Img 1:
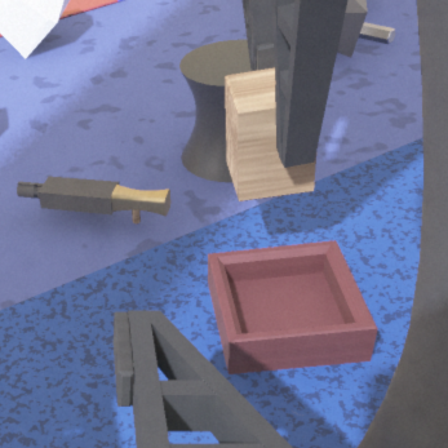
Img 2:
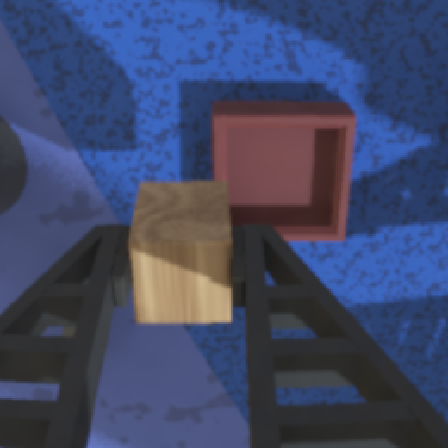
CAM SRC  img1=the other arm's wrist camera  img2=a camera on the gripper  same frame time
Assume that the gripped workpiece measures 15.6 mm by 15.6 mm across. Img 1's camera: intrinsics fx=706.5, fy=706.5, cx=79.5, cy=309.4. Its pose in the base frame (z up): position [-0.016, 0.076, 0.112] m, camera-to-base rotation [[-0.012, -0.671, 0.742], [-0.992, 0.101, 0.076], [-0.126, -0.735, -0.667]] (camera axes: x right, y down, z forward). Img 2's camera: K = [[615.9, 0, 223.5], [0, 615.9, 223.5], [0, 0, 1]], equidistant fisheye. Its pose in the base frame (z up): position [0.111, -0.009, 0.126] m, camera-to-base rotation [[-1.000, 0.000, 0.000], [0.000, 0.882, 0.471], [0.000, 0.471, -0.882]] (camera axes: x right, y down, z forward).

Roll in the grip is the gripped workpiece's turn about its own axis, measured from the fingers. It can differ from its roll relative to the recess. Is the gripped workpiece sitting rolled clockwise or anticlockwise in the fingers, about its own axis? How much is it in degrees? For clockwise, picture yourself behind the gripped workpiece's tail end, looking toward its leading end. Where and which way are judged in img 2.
0.0 degrees
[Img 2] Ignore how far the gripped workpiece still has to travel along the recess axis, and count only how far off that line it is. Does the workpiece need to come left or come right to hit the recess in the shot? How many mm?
Right, 19.4 mm
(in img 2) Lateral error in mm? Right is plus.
-19.4 mm
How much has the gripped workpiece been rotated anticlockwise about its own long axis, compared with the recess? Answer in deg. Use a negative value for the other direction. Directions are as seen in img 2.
0.0
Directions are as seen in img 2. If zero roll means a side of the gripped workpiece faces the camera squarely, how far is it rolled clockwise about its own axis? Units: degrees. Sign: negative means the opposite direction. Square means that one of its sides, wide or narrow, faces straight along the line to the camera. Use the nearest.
-4.4
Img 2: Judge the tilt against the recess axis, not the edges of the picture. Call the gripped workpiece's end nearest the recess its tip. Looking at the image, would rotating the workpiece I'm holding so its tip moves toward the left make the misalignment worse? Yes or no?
Yes
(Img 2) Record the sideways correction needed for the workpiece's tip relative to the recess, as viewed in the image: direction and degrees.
Right, 1.6°
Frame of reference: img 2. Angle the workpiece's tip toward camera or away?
away
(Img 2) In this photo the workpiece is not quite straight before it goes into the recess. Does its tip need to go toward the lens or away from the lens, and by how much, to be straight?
Away from the lens, 2.1°
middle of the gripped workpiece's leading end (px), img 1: (268, 177)
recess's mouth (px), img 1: (286, 287)
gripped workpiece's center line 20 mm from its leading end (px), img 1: (270, 93)
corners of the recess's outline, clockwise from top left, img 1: (223, 259), (326, 248), (356, 317), (242, 329)
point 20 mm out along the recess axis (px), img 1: (293, 209)
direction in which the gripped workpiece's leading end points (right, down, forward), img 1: [0.16, 0.71, 0.69]
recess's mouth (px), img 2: (282, 181)
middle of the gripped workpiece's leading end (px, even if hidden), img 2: (184, 218)
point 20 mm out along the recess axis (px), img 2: (291, 227)
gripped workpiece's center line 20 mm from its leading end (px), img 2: (181, 280)
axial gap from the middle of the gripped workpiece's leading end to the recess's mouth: 1.53 cm
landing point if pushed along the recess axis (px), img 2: (189, 183)
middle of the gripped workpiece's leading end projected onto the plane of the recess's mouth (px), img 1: (264, 233)
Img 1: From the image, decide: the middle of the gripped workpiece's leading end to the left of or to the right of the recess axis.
left
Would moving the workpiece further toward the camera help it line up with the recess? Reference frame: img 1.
Yes
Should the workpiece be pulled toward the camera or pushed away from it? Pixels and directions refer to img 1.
pulled
